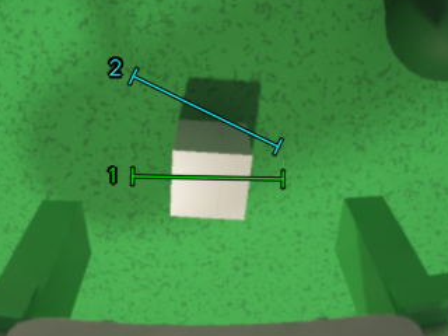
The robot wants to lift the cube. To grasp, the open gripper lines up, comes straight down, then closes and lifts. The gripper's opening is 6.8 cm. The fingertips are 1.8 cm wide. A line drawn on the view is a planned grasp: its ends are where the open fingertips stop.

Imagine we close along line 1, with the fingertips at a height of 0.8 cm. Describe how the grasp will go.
It's held firmly, and lifts cleanly.
